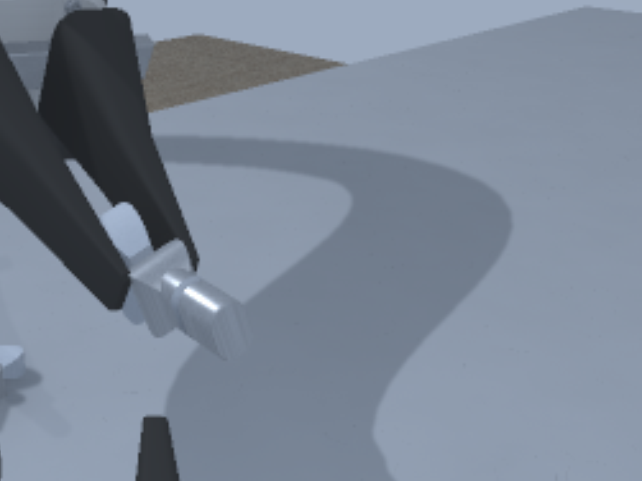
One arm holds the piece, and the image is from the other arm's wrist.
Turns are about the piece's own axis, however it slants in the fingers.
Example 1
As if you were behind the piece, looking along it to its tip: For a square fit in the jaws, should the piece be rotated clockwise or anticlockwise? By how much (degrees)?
Anticlockwise, 23°
